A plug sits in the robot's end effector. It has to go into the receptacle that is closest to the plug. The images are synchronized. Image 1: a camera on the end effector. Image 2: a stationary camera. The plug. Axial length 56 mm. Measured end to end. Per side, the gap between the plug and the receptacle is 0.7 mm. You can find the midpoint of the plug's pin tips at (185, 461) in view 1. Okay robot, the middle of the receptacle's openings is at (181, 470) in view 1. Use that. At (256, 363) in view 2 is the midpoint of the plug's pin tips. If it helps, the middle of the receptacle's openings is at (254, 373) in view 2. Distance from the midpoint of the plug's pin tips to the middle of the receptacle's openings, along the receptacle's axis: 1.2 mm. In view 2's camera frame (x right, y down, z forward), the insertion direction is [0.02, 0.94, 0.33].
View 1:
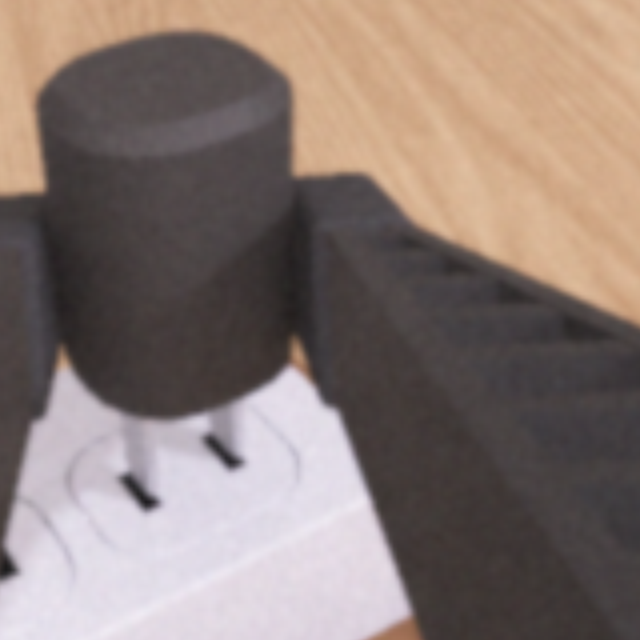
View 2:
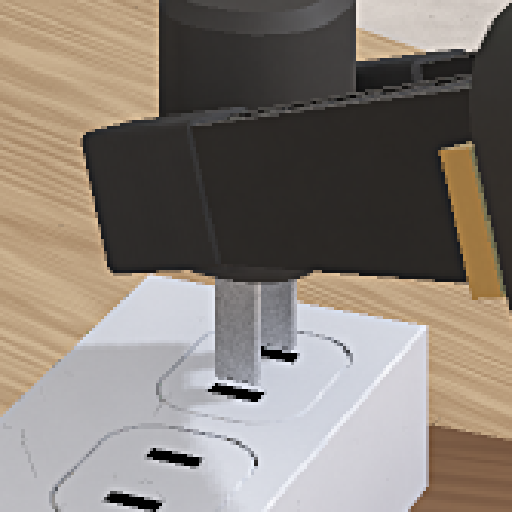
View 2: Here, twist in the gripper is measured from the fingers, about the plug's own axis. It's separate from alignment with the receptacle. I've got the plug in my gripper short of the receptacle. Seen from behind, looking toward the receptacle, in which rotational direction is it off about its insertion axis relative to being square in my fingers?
Counter-clockwise
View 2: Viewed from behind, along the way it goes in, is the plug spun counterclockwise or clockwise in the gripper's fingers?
counterclockwise
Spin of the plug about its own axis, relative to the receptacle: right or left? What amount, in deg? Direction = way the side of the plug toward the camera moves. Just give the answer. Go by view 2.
0°
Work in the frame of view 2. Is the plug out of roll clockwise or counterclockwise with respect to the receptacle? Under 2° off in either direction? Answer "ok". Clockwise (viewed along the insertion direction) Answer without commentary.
ok
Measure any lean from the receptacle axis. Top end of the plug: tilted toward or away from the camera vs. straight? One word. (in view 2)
away
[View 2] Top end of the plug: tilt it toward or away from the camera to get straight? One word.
toward
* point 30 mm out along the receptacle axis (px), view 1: (157, 288)
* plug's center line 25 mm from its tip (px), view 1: (175, 306)
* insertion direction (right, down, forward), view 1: [0.16, 0.83, 0.53]
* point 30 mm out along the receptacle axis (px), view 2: (250, 177)
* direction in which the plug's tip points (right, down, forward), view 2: [0.00, 0.96, 0.28]
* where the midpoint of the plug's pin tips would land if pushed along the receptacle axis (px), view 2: (256, 371)
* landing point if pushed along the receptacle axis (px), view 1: (186, 468)
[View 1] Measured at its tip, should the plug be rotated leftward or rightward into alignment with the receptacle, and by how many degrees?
Rightward, 3°
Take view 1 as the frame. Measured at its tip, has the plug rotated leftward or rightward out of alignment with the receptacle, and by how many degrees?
Leftward, 3°
